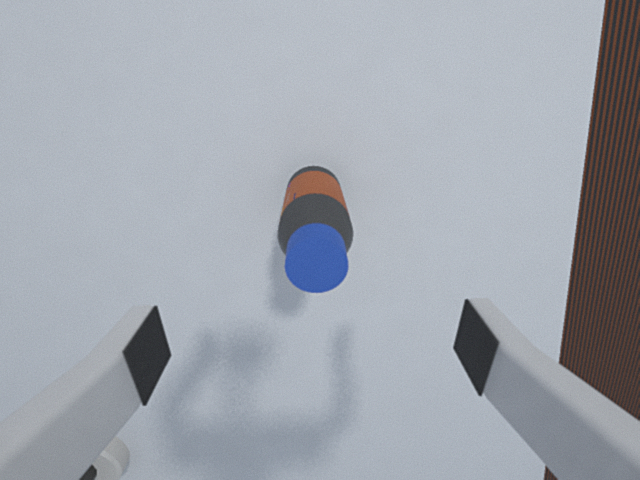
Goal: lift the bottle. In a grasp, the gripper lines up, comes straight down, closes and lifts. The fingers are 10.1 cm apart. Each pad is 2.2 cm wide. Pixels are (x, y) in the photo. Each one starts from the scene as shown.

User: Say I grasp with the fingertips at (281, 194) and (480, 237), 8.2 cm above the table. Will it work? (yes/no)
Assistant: no

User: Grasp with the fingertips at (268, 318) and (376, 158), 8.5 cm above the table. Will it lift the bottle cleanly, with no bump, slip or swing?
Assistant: Yes

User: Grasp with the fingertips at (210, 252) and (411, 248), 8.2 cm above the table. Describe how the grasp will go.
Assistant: It's held firmly, and lifts cleanly.

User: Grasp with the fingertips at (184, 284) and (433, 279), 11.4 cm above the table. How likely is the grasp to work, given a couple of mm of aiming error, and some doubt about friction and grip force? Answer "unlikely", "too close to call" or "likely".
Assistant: unlikely

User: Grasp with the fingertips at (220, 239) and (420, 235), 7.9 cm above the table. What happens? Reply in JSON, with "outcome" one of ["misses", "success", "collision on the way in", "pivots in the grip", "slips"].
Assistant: {"outcome": "success"}

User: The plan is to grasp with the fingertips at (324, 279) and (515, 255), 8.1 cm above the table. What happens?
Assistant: A finger hits the bottle on the way in.
